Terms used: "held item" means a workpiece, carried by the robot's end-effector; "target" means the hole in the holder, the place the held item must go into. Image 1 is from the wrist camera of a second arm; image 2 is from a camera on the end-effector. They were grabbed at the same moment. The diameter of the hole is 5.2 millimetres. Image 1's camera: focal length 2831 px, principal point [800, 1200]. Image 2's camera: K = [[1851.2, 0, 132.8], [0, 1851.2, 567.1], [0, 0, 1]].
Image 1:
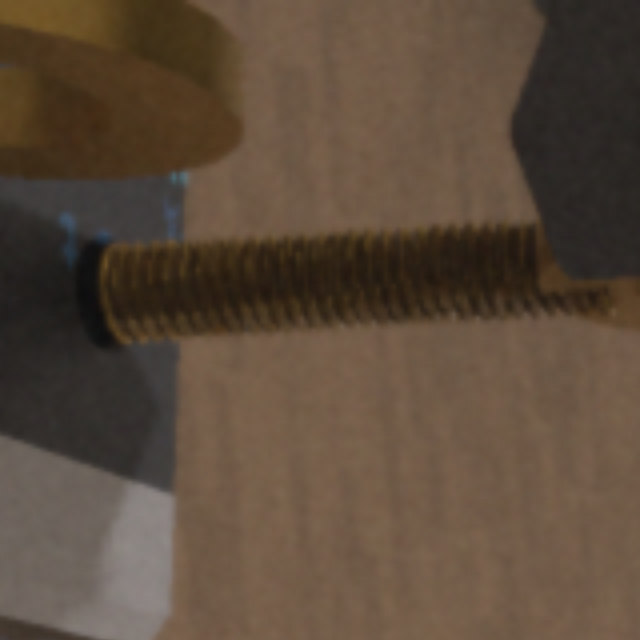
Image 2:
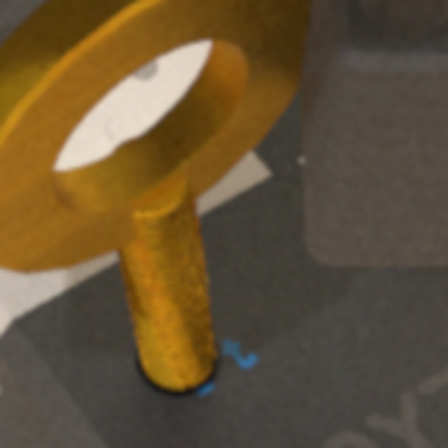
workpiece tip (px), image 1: [115, 294]
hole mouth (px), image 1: [105, 294]
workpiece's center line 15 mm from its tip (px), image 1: [402, 276]
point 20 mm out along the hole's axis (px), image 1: [467, 287]
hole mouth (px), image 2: [178, 359]
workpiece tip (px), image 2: [179, 355]
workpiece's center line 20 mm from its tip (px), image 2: [154, 221]
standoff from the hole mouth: 1 mm
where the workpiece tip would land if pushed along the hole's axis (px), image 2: [178, 359]
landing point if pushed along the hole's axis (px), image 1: [105, 294]
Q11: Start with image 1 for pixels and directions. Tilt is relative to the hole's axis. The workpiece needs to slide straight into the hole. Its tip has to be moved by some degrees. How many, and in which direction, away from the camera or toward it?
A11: 10 degrees, away from the camera.
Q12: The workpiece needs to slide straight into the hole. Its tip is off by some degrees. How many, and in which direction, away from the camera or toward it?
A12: 10 degrees, toward the camera.
